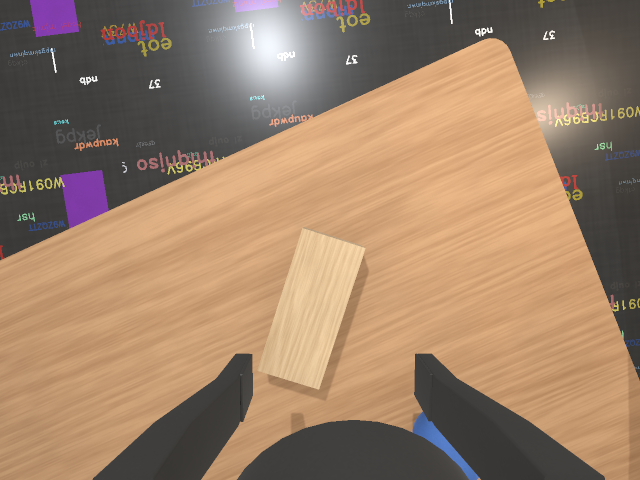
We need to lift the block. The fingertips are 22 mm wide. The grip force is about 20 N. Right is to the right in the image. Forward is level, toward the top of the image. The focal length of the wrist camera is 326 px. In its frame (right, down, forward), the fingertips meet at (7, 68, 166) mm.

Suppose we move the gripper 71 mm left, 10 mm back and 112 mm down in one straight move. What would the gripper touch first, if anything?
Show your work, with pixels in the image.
Path of the gripper's tip: (333, 374) to (243, 323)
Height above the table: 113 mm to 1 mm
After 99 mm, a finger hits the block at (313, 318).
Answer: The block

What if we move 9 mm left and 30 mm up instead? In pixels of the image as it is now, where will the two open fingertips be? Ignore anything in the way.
(216, 409) and (413, 408)

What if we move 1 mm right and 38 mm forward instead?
(254, 301) and (418, 301)
